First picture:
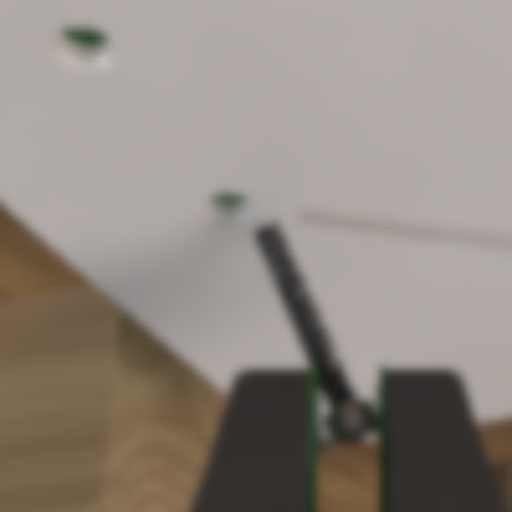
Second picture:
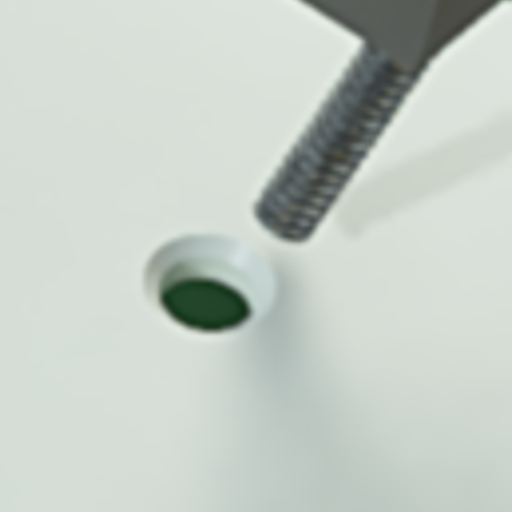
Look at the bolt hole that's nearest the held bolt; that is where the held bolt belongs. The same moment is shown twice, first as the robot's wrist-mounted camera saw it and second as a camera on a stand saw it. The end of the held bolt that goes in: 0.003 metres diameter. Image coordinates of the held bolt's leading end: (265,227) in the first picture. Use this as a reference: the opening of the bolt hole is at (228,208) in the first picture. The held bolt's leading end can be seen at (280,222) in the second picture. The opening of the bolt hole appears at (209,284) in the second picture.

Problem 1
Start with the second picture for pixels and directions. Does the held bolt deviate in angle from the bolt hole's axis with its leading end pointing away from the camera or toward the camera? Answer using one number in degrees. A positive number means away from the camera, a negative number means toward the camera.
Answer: -15

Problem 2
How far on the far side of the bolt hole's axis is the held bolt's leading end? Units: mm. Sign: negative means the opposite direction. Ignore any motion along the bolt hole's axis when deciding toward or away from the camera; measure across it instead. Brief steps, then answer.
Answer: The second picture: leading end at (280,222), bolt hole at (209,284)
The first picture: leading end at (265,227), bolt hole at (228,208)
Let g be the gap along the axis, d the offset away from the second picture's camera, and s the offset to the right in the second picture
s ≈ 2.5 mm
In the second picture it looks 3.0 mm out along the axis: 0.65 g + 0.76 d - 0.01 s = 3.0
In the first picture it looks 1.6 mm out along the axis: 0.85 g - 0.33 d + 0.4 s = 1.6
Solving: g = 1.7 mm, d = 2.5 mm
Answer: 2.5

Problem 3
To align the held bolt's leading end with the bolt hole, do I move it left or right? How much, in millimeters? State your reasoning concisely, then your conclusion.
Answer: Leading end at (280,222), bolt hole at (209,284)
Gap along the axis ≈ 1.6 mm
Pushed straight in, it lands at (276,247)
Its miss has a component of 60.2 px right
Scale that way ≈ 23.65 px/mm
Offset = 60.2 / 23.65 = 2.5 mm
Answer: 2.5 mm left

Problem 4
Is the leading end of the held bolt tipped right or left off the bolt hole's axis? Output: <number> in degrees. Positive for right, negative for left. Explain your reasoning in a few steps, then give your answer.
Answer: Leading end at (280,222)
10 mm back along its center line: (398,51)
If it were straight, that would be at (307,63)
The difference has a component of 88.5 px right
At about 24.56 px/mm, that's 88.5 / 24.56 = 3.6 mm
Its rear end leans asin(3.6 / 10) = 21° that way, so its leading end points left
Answer: -21
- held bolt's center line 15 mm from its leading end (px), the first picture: (327,368)
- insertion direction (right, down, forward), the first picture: [0.00, -0.78, 0.62]
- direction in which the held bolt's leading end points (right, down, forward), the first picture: [-0.40, -0.81, 0.43]
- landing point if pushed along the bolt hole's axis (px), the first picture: (266,212)

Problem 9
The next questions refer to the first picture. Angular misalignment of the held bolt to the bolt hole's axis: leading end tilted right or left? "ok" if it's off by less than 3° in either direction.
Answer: left
